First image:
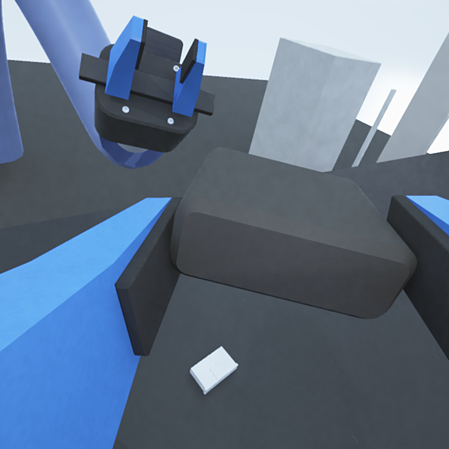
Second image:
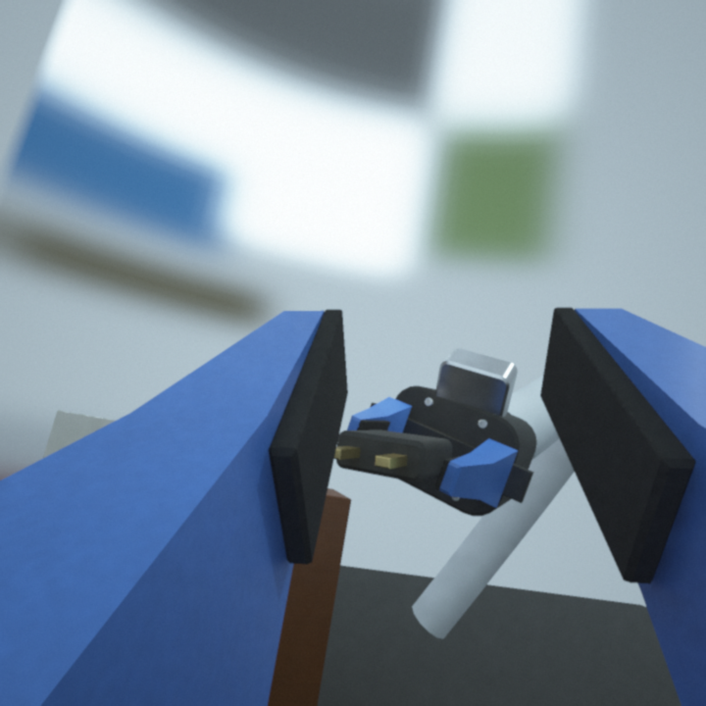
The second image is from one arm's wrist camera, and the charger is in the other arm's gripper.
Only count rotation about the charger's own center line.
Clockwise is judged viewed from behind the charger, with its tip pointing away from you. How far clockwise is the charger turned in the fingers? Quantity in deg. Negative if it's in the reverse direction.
16
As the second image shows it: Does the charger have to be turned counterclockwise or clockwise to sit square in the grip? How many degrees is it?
clockwise, 16°
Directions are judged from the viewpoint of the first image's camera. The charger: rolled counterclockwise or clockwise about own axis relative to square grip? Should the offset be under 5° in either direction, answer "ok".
clockwise
